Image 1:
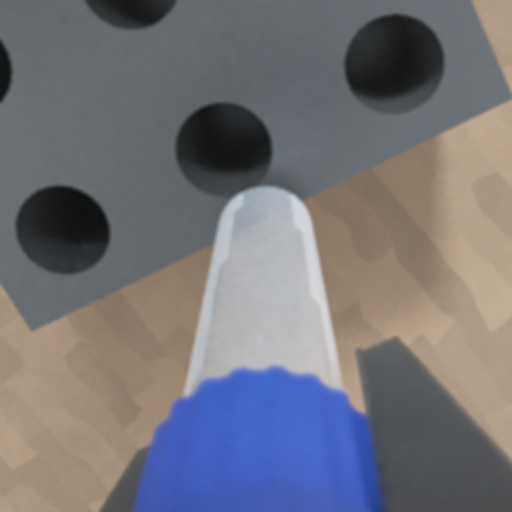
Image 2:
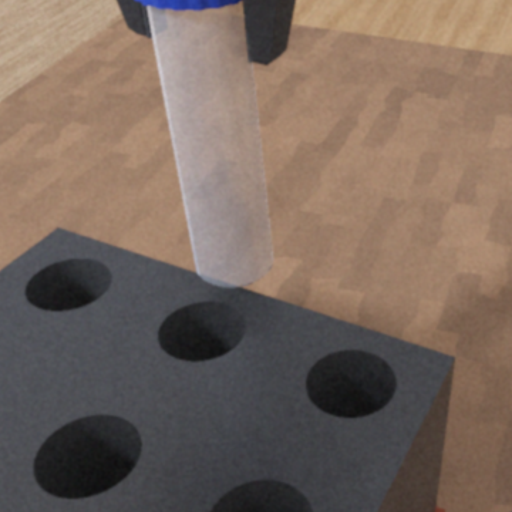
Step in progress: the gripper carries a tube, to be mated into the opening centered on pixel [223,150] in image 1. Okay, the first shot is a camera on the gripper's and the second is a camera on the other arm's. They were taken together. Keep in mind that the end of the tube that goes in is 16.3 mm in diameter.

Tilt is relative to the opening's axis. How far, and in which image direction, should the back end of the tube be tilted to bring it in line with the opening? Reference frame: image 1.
2° to the left
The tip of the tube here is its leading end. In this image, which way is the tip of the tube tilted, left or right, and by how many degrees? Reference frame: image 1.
Left, 2 degrees
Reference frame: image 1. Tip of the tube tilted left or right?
Left
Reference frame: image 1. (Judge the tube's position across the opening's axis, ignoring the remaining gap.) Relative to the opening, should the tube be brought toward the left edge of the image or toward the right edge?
It should be brought toward the left edge.
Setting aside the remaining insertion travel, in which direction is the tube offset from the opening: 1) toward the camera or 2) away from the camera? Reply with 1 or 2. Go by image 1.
2
